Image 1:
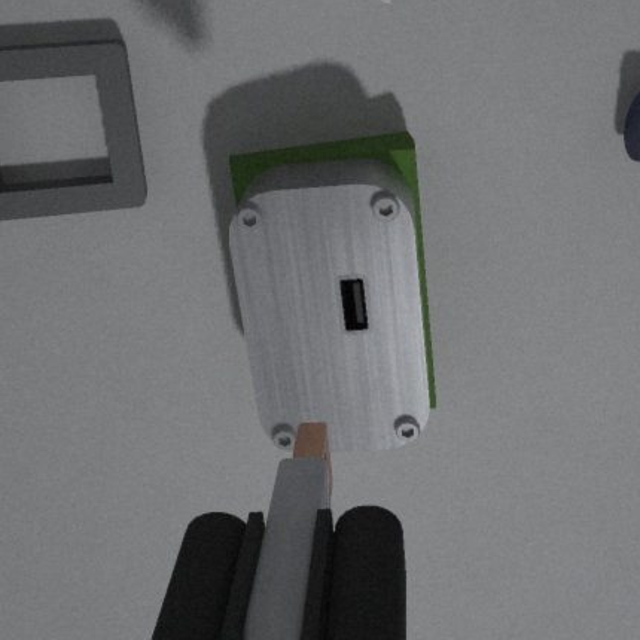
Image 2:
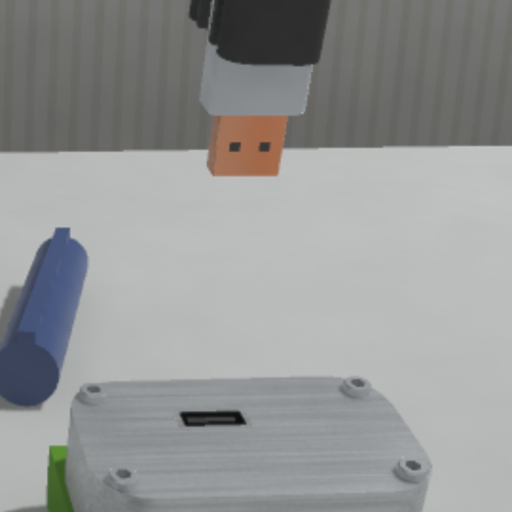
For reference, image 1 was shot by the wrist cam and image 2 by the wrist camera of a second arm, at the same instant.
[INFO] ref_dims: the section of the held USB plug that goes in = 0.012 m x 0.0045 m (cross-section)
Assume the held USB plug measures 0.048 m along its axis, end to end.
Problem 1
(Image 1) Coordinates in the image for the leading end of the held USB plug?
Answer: (316, 453)
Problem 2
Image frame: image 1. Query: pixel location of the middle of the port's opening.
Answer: (354, 305)
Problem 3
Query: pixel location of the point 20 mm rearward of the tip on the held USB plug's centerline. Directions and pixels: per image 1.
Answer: (302, 542)
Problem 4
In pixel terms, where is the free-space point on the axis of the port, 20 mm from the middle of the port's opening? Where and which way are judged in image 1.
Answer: (348, 352)
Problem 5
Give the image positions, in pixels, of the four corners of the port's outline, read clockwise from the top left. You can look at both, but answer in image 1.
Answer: (339, 279), (363, 278), (368, 329), (345, 331)
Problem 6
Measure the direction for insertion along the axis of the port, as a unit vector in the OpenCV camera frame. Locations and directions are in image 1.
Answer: [0.00, -0.37, 0.93]
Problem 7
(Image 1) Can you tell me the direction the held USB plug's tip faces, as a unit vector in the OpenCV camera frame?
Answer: [0.00, -0.37, 0.93]
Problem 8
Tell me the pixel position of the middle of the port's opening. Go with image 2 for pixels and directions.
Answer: (212, 418)
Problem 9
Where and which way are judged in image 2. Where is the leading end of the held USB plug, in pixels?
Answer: (242, 171)
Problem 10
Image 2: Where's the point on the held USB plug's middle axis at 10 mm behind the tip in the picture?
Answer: (249, 119)
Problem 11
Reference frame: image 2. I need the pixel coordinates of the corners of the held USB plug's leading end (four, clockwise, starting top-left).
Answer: (205, 166), (271, 166), (278, 176), (211, 176)
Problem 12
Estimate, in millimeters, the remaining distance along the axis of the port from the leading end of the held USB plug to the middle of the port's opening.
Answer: 55 mm
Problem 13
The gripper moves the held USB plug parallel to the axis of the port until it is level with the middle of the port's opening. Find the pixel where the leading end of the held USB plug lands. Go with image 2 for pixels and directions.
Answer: (203, 427)
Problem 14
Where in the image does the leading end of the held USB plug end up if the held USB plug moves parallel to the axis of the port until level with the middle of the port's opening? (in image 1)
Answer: (340, 295)
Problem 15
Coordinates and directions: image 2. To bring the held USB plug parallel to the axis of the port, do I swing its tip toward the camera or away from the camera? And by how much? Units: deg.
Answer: 0 deg
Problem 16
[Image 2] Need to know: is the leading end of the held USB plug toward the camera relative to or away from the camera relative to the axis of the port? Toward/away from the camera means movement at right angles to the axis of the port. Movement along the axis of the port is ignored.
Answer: Toward
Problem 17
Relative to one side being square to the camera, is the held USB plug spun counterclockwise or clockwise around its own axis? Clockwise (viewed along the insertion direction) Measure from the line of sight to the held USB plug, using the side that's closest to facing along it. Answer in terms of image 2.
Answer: Counterclockwise
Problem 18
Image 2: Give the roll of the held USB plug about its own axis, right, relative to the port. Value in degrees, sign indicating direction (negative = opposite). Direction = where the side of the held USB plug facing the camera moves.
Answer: -2
